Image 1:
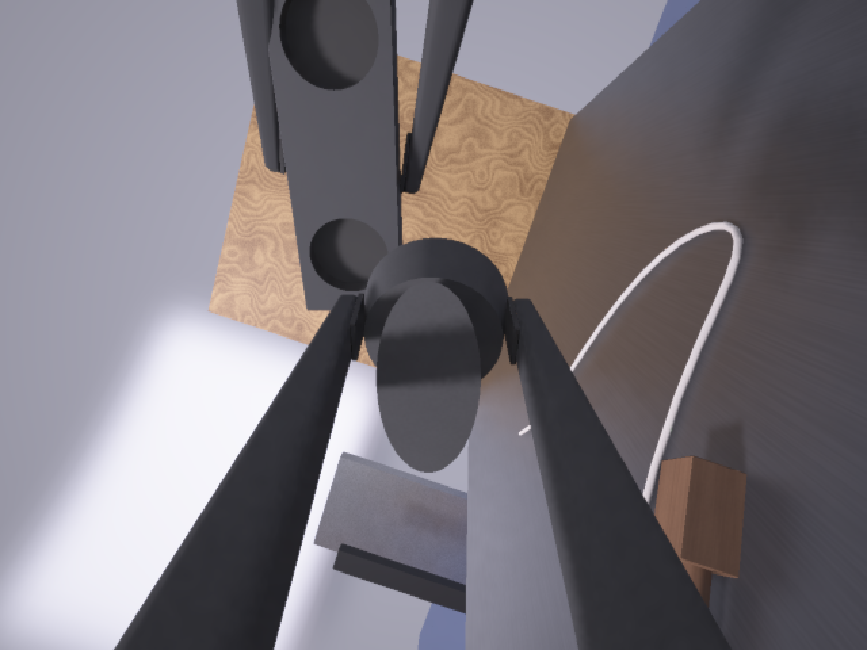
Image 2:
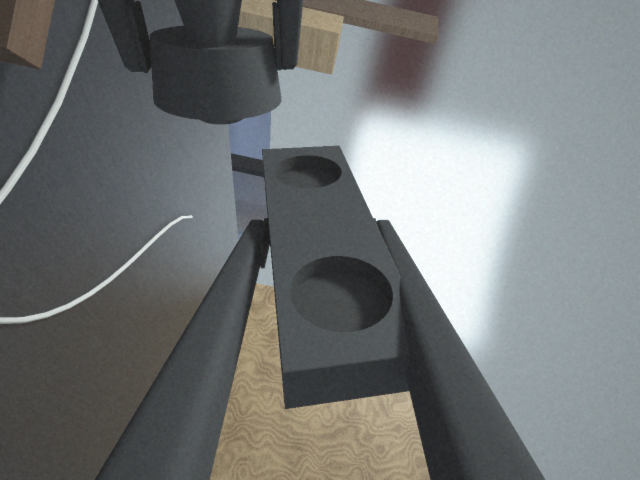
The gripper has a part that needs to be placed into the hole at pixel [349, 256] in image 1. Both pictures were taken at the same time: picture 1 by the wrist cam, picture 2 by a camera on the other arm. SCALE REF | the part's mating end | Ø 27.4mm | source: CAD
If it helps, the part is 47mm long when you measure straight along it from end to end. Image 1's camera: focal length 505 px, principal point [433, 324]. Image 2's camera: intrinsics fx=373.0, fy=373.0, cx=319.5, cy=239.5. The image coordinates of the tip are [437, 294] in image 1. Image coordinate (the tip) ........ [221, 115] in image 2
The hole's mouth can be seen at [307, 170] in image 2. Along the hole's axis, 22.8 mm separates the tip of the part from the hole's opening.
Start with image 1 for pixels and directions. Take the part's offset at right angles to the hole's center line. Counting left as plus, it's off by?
-30.9 mm

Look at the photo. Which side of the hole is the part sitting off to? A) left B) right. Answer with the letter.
B

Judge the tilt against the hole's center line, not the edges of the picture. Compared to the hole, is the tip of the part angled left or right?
Right.

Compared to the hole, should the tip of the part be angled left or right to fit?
Left.
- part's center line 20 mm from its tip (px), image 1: [434, 328]
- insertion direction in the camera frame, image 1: [0.01, -0.53, 0.85]
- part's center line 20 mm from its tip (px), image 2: [215, 55]
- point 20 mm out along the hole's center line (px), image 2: [307, 122]
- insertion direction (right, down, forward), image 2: [-0.02, 0.78, 0.63]
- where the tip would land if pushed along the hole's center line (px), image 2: [229, 172]
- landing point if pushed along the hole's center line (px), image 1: [438, 263]
